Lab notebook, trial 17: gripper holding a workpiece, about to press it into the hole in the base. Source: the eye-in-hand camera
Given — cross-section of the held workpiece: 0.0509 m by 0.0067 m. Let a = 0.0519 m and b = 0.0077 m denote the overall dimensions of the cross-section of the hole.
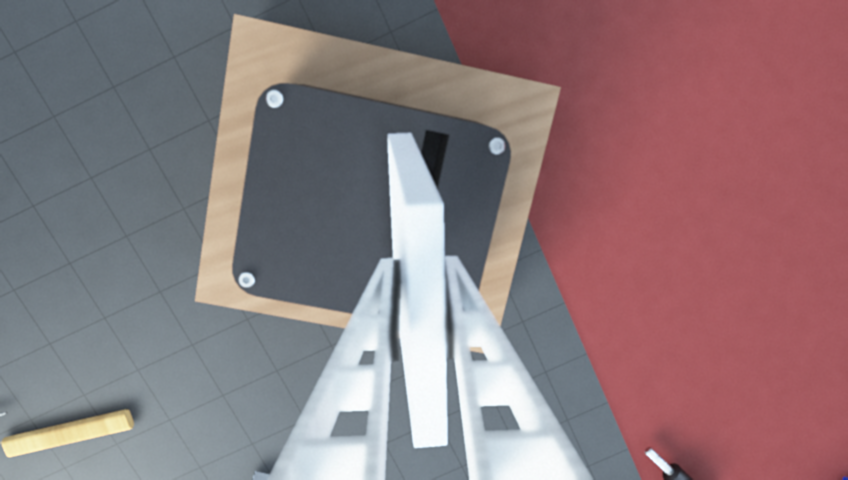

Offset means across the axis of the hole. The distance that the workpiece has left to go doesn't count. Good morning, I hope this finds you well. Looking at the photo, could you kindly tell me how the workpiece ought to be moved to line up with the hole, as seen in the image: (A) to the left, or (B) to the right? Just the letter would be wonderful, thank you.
B

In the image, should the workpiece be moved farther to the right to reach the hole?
Yes

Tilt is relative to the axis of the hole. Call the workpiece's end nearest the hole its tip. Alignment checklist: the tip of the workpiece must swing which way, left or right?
right

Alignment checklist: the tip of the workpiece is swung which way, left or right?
left

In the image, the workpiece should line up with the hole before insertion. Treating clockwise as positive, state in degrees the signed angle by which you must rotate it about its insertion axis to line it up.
+14°

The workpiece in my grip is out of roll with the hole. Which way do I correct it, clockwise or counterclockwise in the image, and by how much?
Clockwise, by 14°.

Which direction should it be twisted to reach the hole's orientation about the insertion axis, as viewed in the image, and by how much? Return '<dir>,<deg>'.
clockwise,14

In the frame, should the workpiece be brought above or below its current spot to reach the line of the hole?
Below

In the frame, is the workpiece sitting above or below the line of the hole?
Above

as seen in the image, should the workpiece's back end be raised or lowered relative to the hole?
it should be raised.

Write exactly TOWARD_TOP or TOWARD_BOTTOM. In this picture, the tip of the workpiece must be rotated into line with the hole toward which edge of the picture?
TOWARD_BOTTOM
